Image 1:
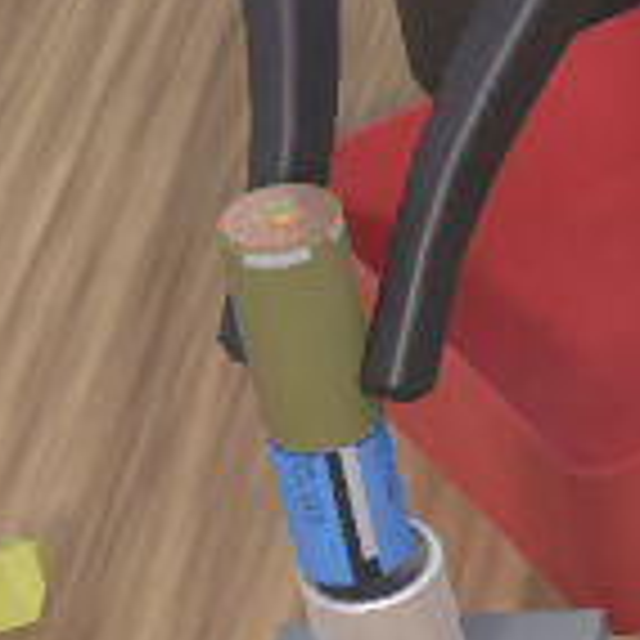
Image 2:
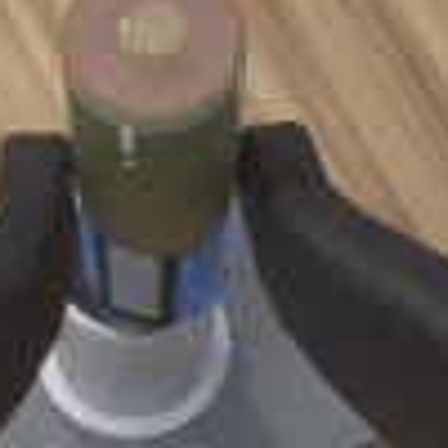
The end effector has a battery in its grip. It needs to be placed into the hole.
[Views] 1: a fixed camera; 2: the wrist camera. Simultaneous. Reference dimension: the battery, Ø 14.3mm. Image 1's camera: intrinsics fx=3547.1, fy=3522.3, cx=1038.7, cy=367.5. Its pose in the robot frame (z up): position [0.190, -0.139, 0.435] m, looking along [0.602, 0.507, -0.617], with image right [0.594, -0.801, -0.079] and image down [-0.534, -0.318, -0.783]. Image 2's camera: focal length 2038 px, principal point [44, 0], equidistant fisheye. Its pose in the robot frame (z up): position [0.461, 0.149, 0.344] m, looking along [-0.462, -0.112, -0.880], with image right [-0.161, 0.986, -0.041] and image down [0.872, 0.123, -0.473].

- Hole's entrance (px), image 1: [369, 559]
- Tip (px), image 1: [354, 548]
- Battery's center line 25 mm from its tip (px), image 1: [317, 388]
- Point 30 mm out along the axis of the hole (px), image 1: [319, 368]
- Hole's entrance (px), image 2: [132, 258]
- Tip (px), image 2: [157, 259]
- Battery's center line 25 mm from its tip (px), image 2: [155, 162]
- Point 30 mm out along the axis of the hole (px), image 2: [131, 132]
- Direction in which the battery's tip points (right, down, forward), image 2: [0.06, 0.45, 0.89]
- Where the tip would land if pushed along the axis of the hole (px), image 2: [157, 261]
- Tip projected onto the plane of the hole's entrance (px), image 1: [355, 552]
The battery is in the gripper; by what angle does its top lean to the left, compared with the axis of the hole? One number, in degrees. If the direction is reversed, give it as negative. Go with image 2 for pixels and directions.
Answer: 1
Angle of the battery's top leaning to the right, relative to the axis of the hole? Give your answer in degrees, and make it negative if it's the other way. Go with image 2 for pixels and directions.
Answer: -1
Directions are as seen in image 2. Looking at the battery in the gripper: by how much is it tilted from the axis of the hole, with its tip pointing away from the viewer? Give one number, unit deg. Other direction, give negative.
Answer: 1
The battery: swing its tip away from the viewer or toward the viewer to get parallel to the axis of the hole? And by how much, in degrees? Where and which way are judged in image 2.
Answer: 1 degree toward
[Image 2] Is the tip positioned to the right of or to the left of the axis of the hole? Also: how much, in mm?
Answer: 2 mm right
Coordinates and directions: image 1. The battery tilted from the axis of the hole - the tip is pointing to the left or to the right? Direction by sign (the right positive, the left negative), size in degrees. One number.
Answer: -1
